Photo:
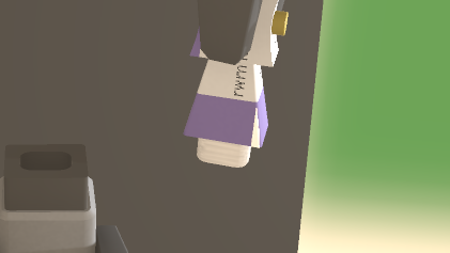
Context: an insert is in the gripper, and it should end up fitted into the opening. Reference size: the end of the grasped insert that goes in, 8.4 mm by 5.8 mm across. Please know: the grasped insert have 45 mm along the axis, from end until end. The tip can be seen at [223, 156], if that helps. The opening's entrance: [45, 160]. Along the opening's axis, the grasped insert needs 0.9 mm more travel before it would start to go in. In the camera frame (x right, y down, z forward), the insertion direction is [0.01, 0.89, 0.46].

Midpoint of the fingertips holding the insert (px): [239, 45]
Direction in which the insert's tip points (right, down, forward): [0.01, 0.89, 0.46]
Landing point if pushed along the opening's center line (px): [222, 161]

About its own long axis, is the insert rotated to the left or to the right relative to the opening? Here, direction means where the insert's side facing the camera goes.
Left

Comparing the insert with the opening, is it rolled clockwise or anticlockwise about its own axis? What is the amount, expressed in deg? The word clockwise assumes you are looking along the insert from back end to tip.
21 deg clockwise

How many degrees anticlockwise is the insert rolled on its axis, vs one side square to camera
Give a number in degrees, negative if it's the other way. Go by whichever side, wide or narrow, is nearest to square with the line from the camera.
-7
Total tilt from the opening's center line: 0 deg
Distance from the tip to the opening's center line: 29.6 mm
